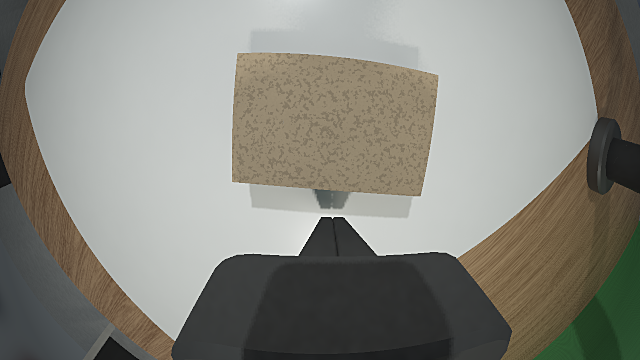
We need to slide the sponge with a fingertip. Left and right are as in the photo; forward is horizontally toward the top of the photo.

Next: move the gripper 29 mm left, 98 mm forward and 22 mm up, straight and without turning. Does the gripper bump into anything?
Yes
